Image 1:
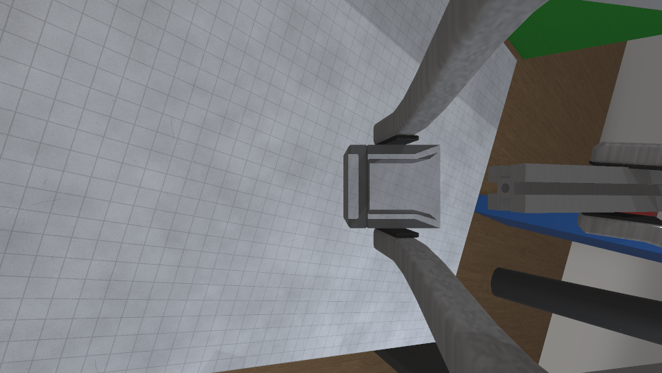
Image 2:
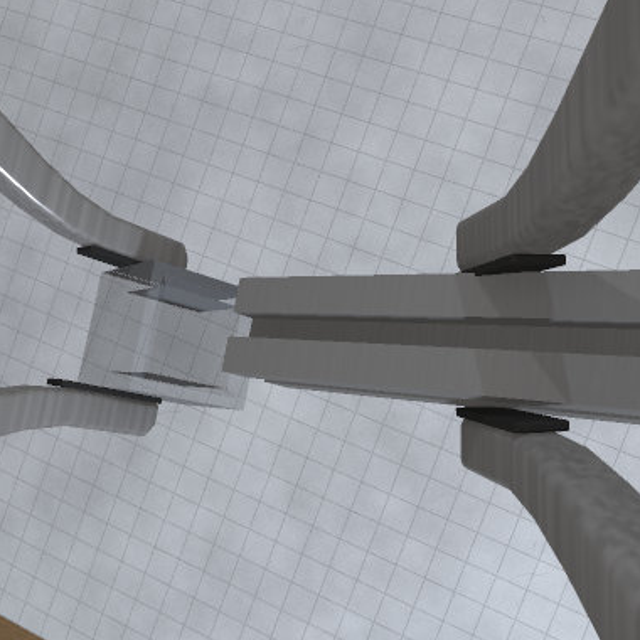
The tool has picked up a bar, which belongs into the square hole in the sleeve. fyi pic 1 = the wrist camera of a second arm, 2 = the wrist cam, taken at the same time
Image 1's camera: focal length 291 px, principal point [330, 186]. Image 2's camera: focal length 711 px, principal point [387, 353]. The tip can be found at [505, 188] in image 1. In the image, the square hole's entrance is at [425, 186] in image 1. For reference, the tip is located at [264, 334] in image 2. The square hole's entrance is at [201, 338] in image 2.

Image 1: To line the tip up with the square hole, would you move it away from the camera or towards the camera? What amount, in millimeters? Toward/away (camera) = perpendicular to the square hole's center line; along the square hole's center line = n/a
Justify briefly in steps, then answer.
Image 1: tip at [505, 188], square hole at [425, 186]
Image 2: tip at [264, 334], square hole at [201, 338]
Let g be the gap along the axis, d the offset away from image 1's camera, and s the offset downward in image 1
s ≈ 0.5 mm
In image 1 it looks 24.7 mm out along the axis: 0.95 g - 0.33 d = 24.7
In image 2 it looks 10.1 mm out along the axis: 0.47 g + 0.85 d - 0.24 s = 10.1
Solving: g = 25.3 mm, d = -2.0 mm
Answer: away, 2.0 mm

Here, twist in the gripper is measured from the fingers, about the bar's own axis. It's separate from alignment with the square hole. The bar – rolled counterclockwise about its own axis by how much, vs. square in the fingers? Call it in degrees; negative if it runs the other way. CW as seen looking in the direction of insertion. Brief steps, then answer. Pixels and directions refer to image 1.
Across its tip, its midline runs from [505, 211] to [505, 165]
Square in the fingers, that would run from [500, 210] to [509, 165]
So it's rolled about 13° clockwise
Answer: -13

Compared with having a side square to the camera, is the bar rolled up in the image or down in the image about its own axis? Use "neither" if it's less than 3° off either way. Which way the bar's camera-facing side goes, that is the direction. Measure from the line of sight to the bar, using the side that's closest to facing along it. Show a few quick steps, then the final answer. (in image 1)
Across its tip, its midline runs from [505, 211] to [505, 165]
Square to the camera, that would run from [504, 211] to [505, 165]
So it's rolled about 0°
Answer: neither

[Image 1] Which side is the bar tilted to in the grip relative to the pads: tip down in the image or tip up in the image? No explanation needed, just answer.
up

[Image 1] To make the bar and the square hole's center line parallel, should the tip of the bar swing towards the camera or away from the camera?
away

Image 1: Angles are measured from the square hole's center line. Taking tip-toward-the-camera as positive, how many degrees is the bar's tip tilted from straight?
12 degrees

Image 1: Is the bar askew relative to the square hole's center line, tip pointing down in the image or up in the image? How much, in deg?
up, 1°
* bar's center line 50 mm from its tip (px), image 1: [619, 189]
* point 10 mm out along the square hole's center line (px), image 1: [455, 186]
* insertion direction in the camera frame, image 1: [-1.00, 0.00, -0.02]
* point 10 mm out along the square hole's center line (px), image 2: [227, 337]
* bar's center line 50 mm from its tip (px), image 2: [552, 348]
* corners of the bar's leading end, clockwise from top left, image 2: [239, 277], [302, 302], [287, 387], [221, 371]
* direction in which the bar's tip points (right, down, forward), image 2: [-0.81, -0.05, 0.58]
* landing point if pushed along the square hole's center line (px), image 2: [191, 338]
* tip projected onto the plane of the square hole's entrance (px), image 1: [427, 188]

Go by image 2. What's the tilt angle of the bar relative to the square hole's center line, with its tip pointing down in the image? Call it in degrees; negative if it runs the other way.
-4

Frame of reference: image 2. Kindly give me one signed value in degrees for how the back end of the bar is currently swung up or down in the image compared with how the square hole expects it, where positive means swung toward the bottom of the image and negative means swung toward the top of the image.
+4°
